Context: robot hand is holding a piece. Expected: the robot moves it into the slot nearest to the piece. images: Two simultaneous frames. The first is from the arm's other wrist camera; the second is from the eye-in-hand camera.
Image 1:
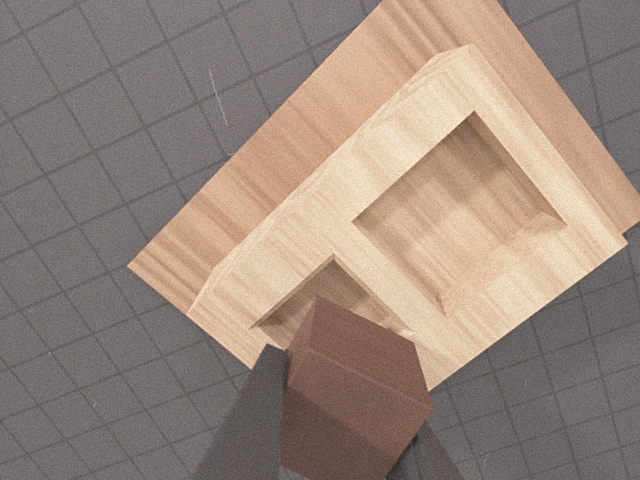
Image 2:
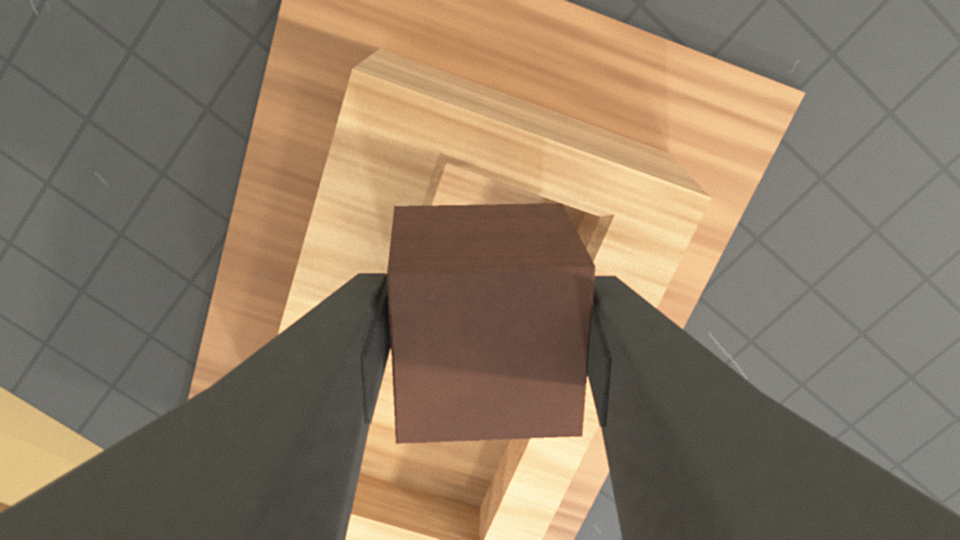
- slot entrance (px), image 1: (331, 331)
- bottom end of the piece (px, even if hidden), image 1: (340, 360)
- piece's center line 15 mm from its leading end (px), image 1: (339, 391)
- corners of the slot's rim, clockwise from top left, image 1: (256, 329), (333, 261), (405, 332), (329, 393)
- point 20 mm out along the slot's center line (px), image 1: (333, 370)
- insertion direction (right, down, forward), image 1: [0.00, -0.33, 0.94]
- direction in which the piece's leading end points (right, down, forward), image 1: [0.06, -0.27, 0.96]
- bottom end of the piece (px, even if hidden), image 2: (478, 279)
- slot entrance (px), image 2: (496, 265)
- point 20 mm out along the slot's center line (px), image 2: (497, 307)
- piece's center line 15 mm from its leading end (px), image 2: (484, 316)
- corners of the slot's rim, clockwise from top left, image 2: (445, 165), (601, 219), (541, 356), (396, 309)
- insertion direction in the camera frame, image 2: [0.01, -0.38, 0.92]
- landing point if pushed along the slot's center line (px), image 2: (478, 258)
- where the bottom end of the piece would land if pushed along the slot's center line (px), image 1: (339, 339)
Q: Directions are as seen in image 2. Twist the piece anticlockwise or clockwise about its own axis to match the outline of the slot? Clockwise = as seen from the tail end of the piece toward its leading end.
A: clockwise
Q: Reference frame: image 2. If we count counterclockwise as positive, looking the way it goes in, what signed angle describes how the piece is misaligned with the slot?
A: 19°
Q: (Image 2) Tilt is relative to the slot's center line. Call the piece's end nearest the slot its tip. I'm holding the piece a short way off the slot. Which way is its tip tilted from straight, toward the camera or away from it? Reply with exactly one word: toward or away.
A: toward
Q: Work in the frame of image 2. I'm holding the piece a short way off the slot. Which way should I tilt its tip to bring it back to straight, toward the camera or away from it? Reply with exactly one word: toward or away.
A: away
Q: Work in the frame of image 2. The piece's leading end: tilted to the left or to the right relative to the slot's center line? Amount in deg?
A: 5° left
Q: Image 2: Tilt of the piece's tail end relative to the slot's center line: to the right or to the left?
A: right
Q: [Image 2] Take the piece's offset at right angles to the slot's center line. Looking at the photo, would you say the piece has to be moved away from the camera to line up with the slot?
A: Yes
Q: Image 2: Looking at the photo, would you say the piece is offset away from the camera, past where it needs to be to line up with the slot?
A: No
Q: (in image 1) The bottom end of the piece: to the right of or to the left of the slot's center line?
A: right
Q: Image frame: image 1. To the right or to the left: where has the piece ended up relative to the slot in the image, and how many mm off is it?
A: To the right, 2.3 mm
